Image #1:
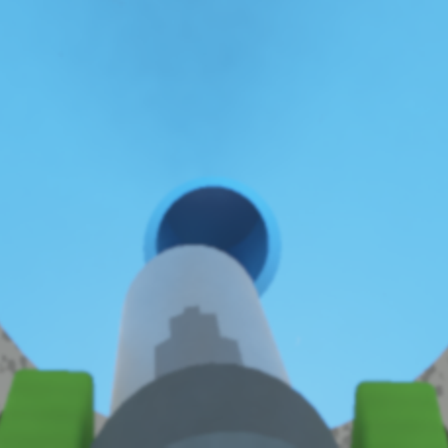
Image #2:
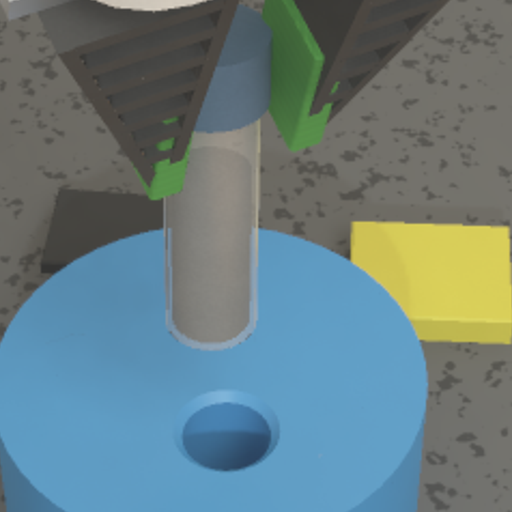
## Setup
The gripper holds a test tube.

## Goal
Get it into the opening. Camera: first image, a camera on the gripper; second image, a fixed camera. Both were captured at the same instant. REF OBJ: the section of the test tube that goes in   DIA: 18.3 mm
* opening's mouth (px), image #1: (212, 246)
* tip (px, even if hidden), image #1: (191, 315)
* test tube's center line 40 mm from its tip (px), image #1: (204, 434)
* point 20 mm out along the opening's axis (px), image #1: (212, 286)
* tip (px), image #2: (211, 323)
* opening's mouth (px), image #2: (226, 430)
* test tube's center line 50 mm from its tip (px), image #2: (211, 121)
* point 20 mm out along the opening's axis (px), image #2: (225, 367)
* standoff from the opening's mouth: 33.9 mm
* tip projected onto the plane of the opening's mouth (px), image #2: (213, 432)
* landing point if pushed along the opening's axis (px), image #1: (195, 242)
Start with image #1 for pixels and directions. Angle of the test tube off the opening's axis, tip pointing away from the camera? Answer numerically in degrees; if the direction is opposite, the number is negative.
+4
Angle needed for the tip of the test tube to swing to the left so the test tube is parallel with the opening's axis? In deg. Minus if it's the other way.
-3
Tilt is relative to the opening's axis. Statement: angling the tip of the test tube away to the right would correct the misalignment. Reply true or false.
true
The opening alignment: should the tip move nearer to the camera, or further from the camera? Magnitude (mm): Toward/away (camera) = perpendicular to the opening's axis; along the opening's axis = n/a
further, 0.6 mm
